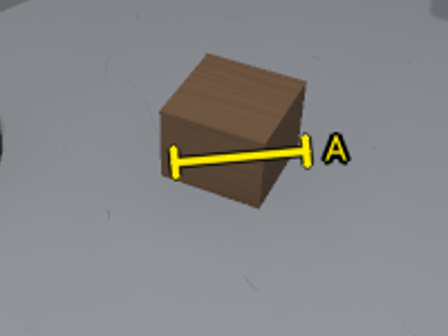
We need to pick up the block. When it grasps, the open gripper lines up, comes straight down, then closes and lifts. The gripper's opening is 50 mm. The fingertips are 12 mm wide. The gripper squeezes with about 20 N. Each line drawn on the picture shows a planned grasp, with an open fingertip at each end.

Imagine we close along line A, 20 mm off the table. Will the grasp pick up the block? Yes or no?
No
